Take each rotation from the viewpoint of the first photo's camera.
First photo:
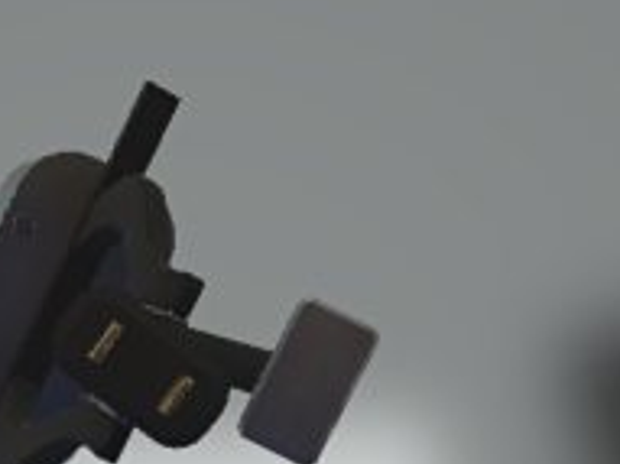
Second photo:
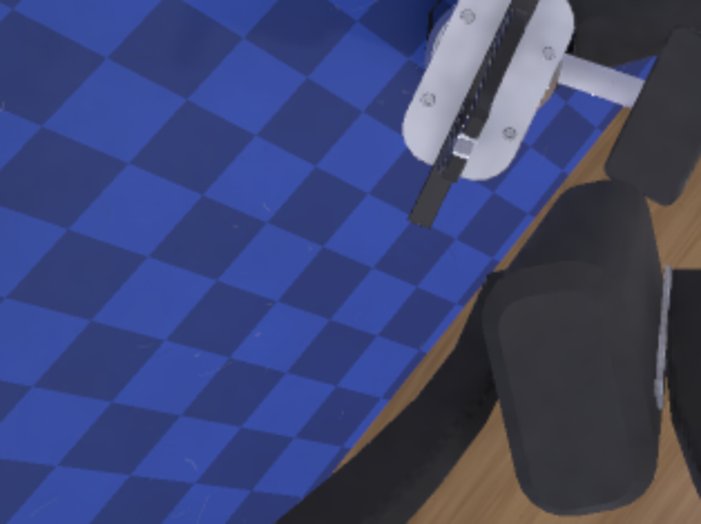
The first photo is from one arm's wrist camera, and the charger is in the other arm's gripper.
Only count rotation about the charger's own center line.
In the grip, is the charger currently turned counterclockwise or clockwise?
Clockwise
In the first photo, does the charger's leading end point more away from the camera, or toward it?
Toward
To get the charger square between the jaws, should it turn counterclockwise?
Yes
